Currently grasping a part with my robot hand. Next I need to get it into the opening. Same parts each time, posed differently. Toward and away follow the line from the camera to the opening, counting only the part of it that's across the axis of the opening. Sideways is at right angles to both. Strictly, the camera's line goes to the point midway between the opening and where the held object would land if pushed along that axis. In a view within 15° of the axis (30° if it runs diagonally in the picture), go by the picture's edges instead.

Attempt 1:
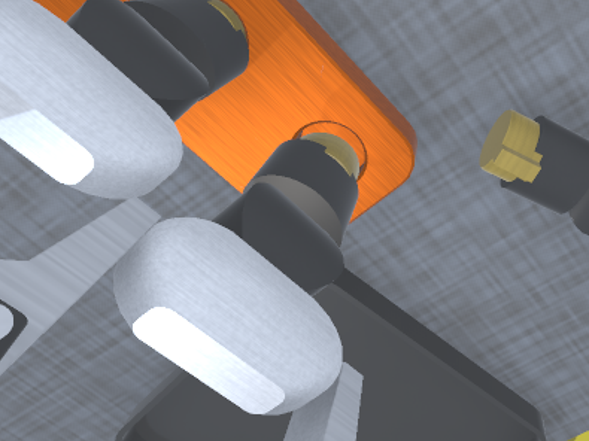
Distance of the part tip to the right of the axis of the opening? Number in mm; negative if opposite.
0.0
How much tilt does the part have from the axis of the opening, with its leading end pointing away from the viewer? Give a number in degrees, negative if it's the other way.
0.0
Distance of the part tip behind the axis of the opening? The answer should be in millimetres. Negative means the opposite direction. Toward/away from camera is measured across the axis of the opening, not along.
0.0
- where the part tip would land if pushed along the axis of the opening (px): [328, 156]
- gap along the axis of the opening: 4.6 mm

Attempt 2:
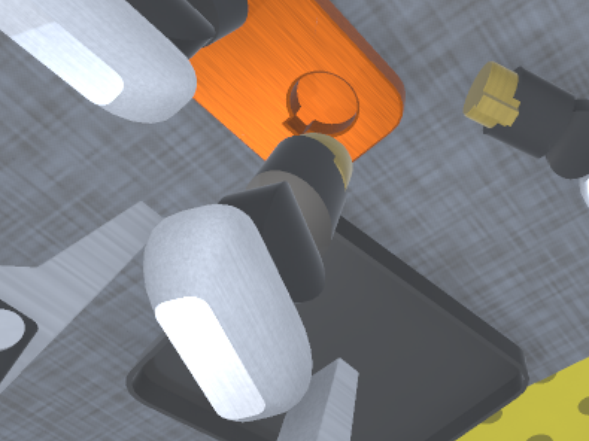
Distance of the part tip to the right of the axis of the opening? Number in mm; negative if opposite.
6.8
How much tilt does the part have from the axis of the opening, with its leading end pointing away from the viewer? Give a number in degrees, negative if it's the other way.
2.3
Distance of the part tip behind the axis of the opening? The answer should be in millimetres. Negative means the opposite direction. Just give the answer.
7.3
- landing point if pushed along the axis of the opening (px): [332, 132]
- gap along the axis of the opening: 22.8 mm

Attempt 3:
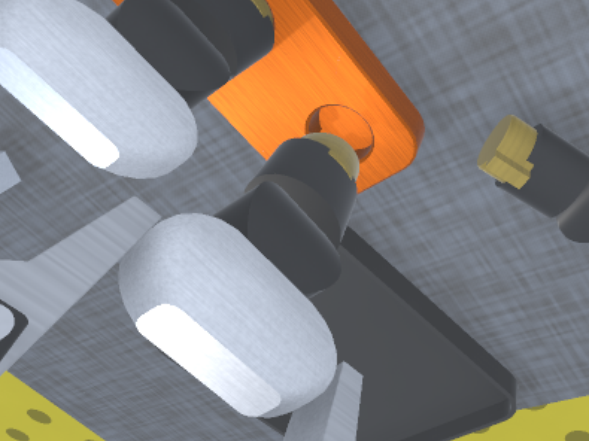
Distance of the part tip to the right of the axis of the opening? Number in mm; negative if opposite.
1.1
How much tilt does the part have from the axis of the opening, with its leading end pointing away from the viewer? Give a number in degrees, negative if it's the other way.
10.4
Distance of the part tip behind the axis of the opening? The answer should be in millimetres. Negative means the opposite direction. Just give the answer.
-3.0
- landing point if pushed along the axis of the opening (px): [346, 132]
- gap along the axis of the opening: 19.2 mm

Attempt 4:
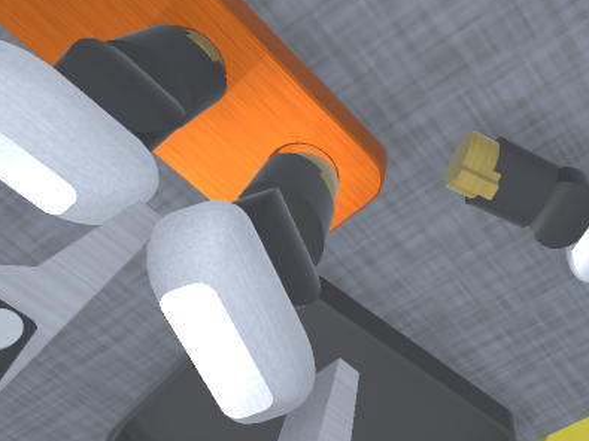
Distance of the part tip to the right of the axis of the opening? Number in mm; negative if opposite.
1.5
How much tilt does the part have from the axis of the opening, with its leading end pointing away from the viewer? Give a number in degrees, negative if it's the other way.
8.7
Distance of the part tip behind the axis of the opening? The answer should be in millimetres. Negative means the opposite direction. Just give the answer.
-5.6
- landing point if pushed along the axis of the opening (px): [314, 165]
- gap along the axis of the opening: 12.8 mm

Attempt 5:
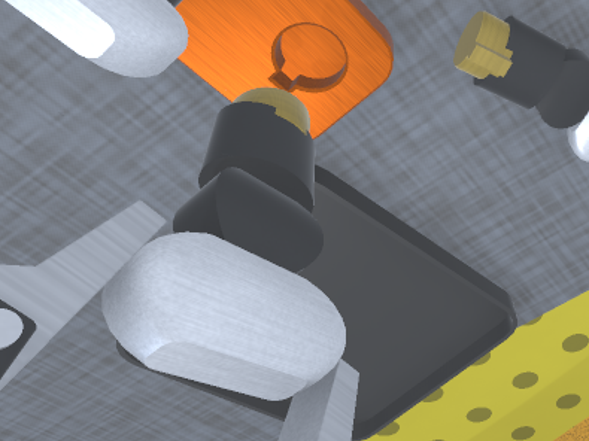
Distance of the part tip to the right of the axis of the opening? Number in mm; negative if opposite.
-3.2
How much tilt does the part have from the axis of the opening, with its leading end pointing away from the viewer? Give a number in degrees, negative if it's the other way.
-3.7
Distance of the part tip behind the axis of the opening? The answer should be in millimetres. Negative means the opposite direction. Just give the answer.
9.4
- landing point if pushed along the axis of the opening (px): [289, 78]
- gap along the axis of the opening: 27.5 mm

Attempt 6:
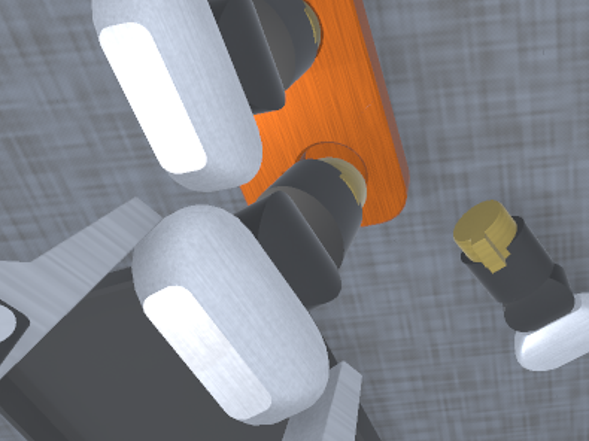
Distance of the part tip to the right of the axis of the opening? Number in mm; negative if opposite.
2.4
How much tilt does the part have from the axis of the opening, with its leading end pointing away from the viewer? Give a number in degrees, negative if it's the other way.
6.2
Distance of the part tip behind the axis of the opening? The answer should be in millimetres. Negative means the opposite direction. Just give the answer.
-2.0
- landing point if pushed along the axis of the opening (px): [340, 173]
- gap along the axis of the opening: 10.6 mm
